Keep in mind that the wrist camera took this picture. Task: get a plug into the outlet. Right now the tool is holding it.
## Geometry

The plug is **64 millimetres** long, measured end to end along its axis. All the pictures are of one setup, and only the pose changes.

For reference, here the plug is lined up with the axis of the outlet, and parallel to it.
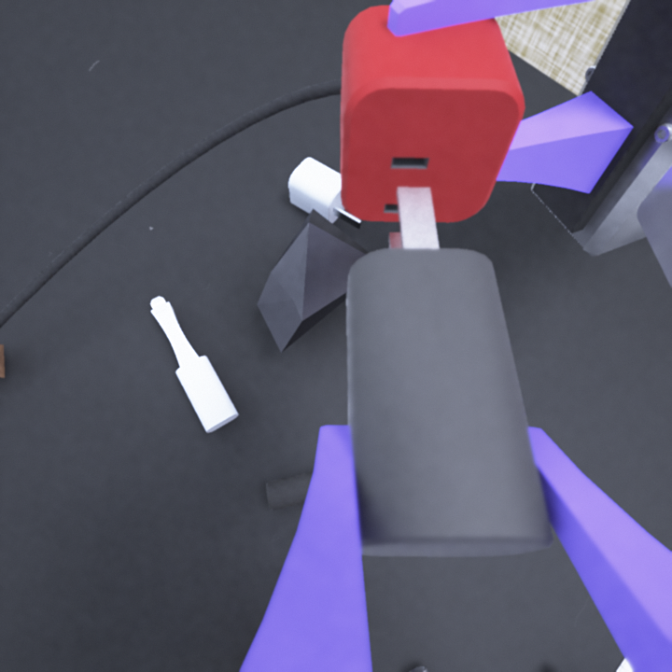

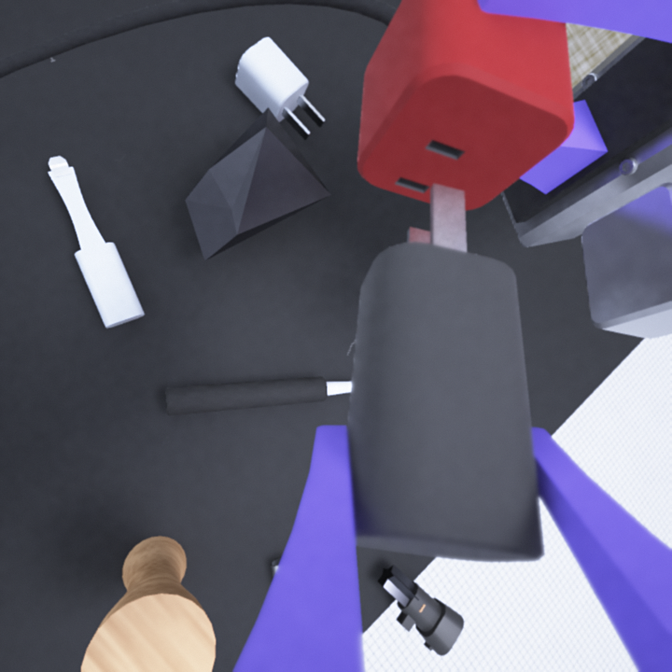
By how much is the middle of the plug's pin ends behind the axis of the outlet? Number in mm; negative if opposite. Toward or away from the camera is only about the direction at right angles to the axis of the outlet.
1.7
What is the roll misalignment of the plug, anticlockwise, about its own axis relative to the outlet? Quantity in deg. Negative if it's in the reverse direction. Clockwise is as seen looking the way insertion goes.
9
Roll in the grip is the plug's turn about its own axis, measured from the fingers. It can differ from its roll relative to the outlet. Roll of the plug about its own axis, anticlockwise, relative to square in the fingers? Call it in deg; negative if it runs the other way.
-11

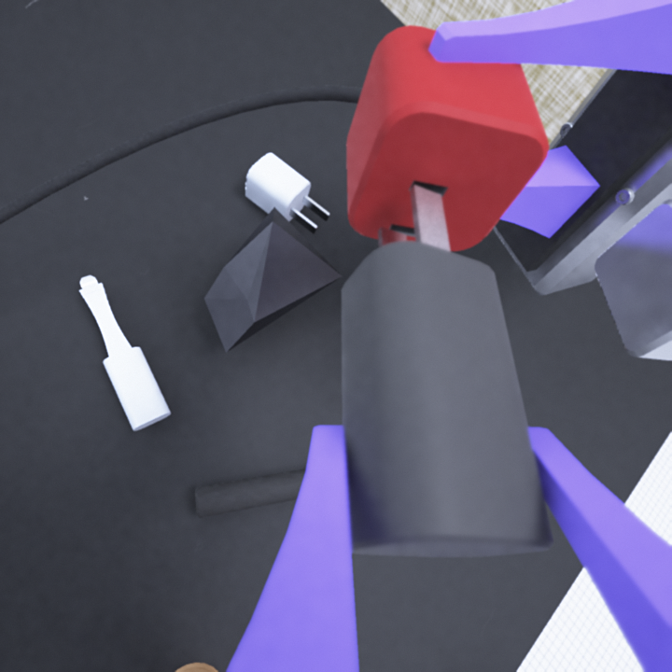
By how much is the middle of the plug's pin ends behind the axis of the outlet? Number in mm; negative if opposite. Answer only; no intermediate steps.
-2.6
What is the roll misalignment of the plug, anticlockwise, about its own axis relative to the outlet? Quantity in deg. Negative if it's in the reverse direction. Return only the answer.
-11
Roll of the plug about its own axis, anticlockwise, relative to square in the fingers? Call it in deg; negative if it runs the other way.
-24

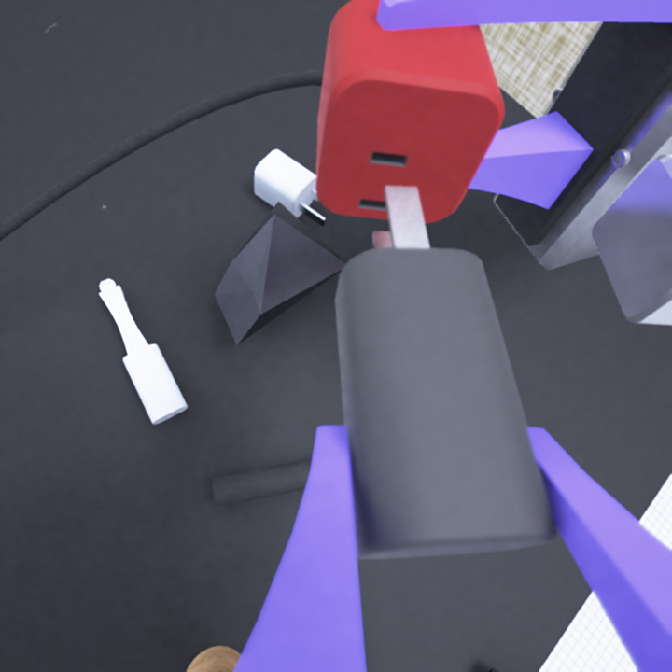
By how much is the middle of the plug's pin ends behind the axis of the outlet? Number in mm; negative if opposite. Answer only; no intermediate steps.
0.5
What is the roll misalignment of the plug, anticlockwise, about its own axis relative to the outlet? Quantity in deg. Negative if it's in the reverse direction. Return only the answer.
2
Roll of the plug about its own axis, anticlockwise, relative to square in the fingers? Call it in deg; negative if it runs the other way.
-5

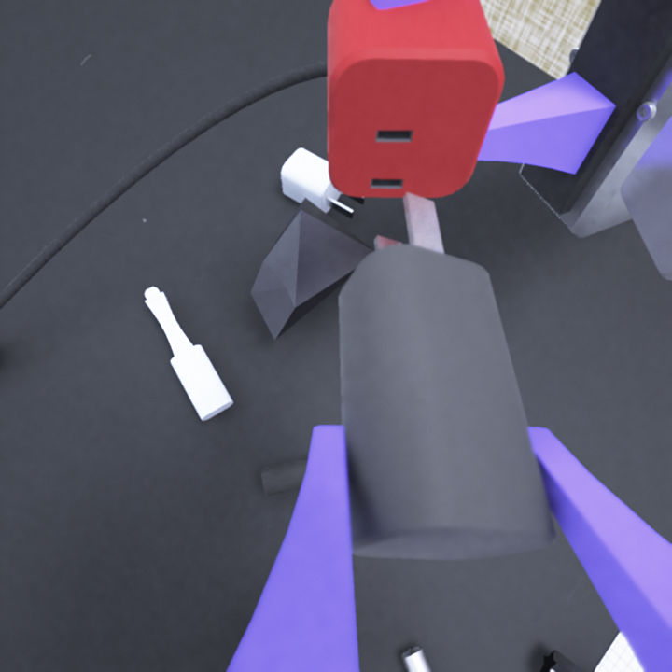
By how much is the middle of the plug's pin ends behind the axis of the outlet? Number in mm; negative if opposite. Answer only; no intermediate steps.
4.1
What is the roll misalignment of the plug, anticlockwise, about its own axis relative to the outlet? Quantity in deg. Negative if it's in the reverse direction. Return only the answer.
-22
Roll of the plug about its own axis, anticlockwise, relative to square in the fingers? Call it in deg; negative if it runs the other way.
-22

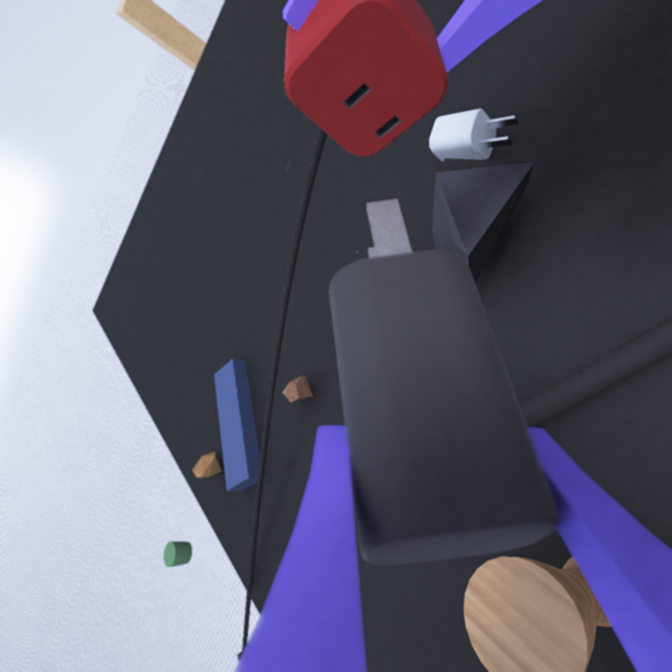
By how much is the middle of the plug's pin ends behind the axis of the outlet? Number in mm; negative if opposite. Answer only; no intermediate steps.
-1.7
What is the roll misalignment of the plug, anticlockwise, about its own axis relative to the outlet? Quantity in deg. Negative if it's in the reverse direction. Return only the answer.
-40
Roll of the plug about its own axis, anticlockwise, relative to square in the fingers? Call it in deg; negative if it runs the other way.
6

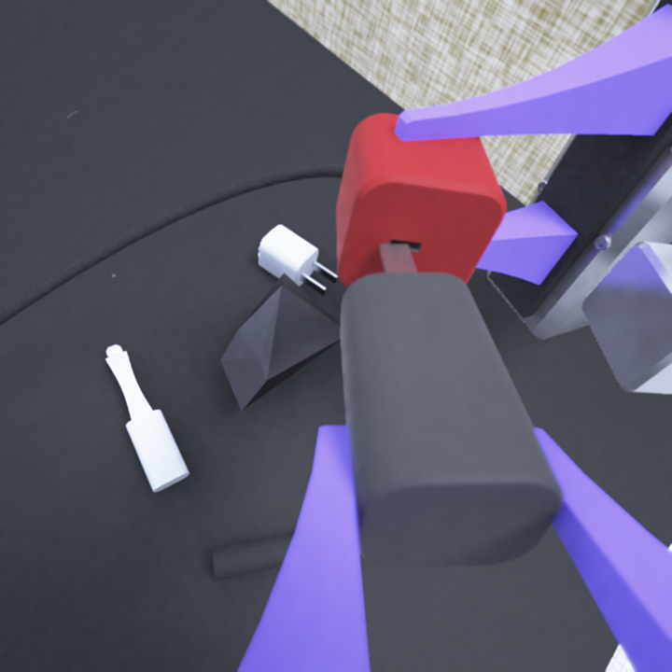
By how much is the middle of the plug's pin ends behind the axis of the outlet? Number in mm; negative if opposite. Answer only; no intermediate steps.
-0.5
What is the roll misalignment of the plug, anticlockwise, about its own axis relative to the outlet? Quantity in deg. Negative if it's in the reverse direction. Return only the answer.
9
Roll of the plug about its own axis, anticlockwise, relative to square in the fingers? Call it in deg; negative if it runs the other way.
0

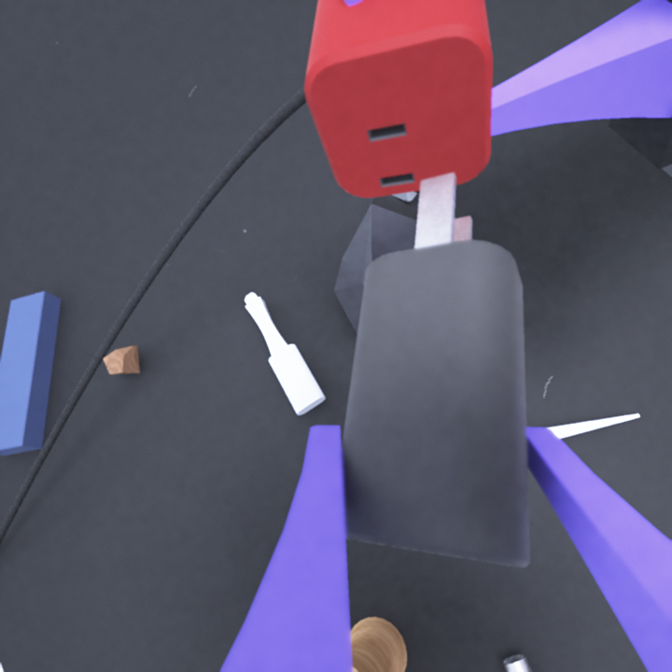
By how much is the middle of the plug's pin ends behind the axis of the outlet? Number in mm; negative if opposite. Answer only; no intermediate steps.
2.3
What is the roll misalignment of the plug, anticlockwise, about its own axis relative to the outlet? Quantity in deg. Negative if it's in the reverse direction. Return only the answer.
12
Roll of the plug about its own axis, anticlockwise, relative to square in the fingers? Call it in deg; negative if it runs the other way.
30
